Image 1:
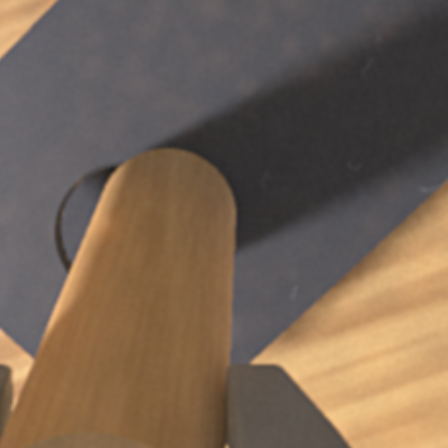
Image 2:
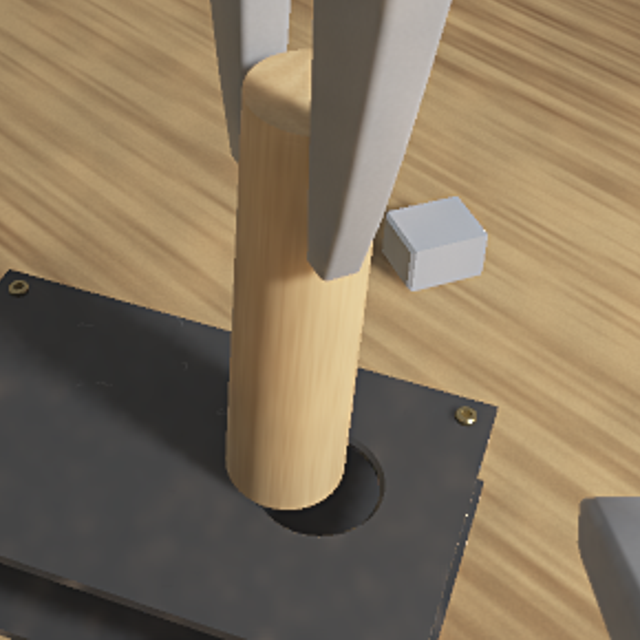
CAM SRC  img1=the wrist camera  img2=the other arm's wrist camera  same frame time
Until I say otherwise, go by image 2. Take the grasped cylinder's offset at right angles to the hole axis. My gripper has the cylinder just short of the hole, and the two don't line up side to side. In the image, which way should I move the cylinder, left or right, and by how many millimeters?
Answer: Right, 6.4 mm
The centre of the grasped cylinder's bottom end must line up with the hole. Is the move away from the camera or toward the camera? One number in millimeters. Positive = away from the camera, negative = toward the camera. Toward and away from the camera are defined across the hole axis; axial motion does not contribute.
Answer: -3.8
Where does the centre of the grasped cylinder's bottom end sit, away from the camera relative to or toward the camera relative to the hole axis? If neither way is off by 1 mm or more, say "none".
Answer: Away
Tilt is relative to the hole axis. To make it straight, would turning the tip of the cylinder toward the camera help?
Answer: Yes
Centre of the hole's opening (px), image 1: x=130, y=234
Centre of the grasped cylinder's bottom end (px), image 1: x=167, y=214
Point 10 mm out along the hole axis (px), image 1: x=125, y=256
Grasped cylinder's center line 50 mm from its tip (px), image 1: x=137, y=353
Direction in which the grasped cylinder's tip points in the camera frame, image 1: [0.05, -0.19, 0.98]
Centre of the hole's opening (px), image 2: x=317, y=480
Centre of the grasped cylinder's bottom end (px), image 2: x=285, y=459
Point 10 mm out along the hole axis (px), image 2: x=320, y=444
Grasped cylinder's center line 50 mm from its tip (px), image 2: x=301, y=269
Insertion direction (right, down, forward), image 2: [-0.05, 0.82, 0.57]
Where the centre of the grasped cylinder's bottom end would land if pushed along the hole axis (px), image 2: x=285, y=461
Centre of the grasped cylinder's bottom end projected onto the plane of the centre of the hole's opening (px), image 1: x=167, y=213
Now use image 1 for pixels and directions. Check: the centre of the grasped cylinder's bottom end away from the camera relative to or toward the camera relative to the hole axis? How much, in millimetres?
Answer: Toward, 4.7 mm
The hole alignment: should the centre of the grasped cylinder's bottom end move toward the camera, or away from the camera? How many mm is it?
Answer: Away, 4.7 mm
